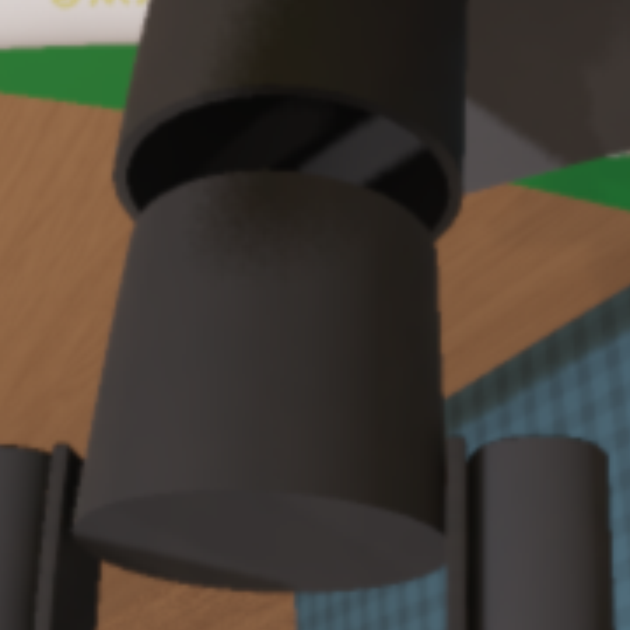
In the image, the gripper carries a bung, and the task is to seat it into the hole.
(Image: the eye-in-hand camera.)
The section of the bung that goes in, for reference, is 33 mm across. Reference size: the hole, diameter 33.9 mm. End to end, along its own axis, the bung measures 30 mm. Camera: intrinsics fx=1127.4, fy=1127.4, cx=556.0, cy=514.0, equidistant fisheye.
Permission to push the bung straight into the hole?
Yes. It's lined up and straight, so slide it straight in.
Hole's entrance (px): (286, 193)
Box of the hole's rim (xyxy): [127, 95, 448, 271]
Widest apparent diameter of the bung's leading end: 306 px
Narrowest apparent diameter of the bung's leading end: 154 px
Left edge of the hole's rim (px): (126, 183)
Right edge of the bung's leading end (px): (435, 270)
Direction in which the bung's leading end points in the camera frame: [-0.02, -0.96, 0.29]
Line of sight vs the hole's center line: 57°
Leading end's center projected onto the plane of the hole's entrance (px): (289, 195)
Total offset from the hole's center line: 0.3 mm
